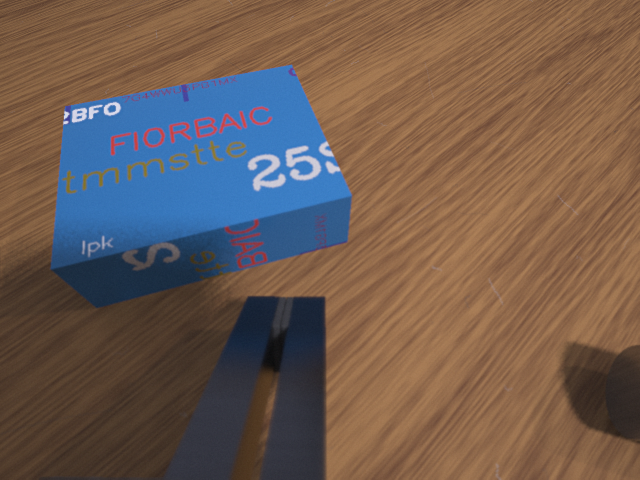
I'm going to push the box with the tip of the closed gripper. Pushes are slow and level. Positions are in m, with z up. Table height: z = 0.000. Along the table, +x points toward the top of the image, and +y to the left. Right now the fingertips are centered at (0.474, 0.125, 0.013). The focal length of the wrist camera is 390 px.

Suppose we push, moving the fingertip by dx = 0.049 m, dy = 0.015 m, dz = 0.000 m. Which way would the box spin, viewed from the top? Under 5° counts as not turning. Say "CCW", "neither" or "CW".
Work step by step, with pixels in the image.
The push goes from (287, 317) to (249, 181).
In the image, it goes mostly up.
The center of mass is at (204, 173).
The push's line passes right of the center of mass.
Pushing up, right of the center of mass, turns it counterclockwise.
Answer: CCW

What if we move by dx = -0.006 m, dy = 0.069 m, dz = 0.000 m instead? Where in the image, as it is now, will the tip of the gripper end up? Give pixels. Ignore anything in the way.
(23, 338)

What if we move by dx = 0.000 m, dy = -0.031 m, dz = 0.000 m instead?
(401, 317)
